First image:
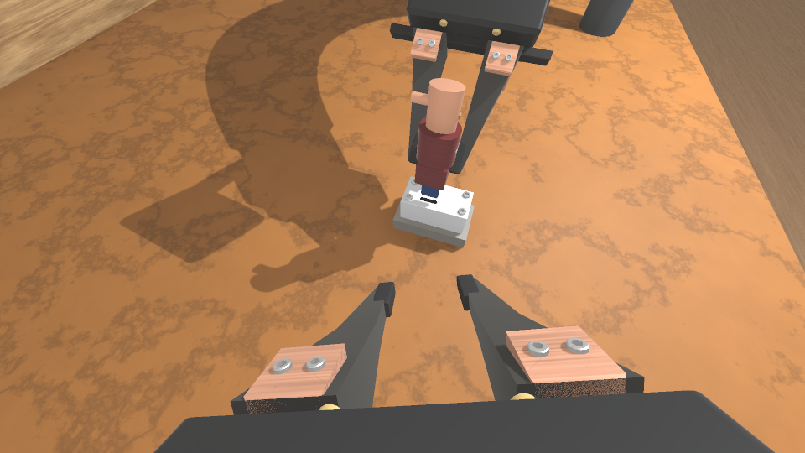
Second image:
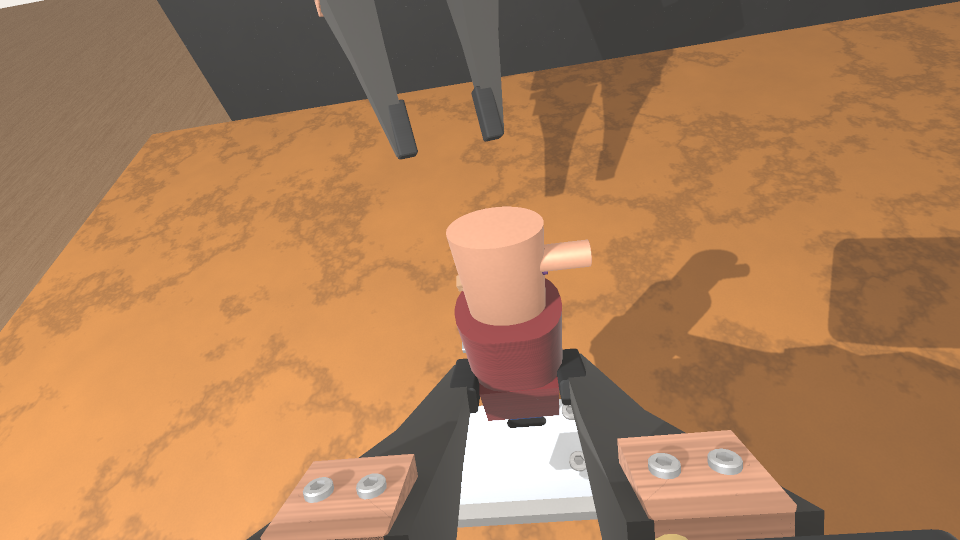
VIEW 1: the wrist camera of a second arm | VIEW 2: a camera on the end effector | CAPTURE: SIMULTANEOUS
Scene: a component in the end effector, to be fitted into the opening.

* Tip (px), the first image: [429, 195]
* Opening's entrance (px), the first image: [428, 200]
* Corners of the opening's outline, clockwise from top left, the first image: [420, 196], [437, 201], [436, 204], [419, 199]
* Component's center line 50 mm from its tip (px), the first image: [437, 149]
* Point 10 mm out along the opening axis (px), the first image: [429, 193]
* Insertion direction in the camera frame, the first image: [-0.02, 0.53, 0.85]
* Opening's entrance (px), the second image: [526, 422]
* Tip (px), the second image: [525, 414]
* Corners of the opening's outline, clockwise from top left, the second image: [507, 418], [545, 415], [546, 425], [507, 428]
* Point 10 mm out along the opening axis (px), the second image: [524, 411]
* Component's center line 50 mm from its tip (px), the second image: [513, 343]
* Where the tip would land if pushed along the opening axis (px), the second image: [526, 422]
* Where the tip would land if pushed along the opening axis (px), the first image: [428, 200]
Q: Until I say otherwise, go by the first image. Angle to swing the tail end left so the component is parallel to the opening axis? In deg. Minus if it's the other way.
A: 0
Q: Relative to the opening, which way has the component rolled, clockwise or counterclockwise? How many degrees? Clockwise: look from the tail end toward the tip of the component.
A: 0°
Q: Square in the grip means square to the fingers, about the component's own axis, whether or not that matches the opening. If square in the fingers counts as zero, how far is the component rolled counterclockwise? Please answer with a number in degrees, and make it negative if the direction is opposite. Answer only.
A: 0
